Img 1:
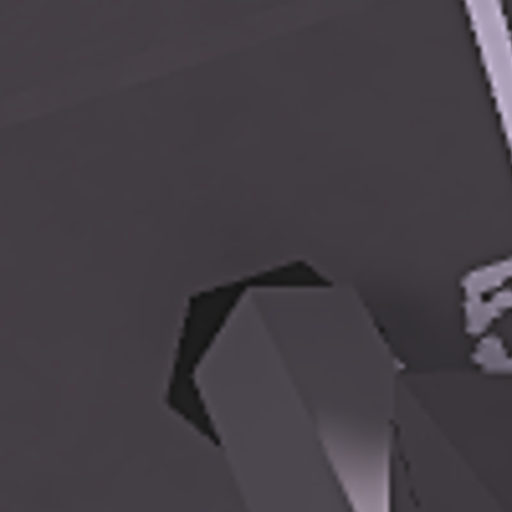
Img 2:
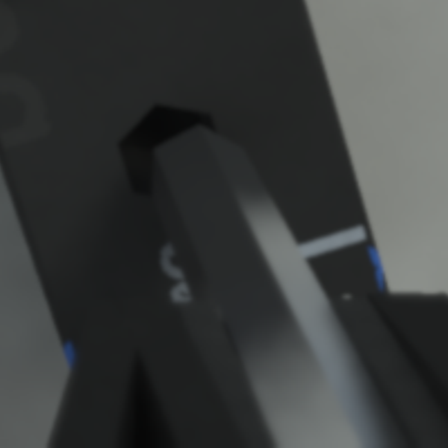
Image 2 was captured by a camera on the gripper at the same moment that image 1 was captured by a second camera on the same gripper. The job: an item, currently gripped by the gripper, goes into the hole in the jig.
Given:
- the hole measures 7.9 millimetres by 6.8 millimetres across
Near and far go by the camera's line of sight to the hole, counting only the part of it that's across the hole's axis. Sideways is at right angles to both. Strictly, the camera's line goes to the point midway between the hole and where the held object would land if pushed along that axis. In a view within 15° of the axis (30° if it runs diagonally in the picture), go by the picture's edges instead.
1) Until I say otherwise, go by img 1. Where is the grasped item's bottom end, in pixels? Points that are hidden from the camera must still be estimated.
[294, 365]
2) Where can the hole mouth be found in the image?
[275, 366]
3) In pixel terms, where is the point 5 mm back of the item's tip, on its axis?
[330, 437]
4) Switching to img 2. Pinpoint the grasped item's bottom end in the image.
[196, 169]
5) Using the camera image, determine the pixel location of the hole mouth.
[171, 153]
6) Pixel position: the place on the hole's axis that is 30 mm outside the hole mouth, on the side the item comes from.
[299, 410]
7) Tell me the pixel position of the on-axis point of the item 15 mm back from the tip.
[249, 284]
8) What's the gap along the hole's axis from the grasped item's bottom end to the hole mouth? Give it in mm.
2 mm
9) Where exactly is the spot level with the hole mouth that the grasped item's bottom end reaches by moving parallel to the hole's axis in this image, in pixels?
[188, 154]
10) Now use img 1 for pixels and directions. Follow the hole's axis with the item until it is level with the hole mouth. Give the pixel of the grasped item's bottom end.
[279, 334]
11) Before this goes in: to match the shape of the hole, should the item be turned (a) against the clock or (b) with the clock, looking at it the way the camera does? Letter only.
a
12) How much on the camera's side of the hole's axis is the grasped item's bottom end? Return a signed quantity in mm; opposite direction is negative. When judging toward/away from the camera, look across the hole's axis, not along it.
1
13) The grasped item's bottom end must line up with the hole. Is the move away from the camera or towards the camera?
Away
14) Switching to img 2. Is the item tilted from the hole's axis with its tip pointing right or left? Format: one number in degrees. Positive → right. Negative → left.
1.3
